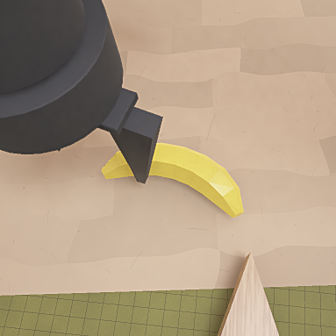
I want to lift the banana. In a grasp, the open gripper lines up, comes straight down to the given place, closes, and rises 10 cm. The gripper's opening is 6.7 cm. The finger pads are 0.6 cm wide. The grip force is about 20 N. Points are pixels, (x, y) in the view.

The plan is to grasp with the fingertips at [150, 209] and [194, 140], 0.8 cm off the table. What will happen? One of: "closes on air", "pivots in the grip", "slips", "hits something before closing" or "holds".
holds
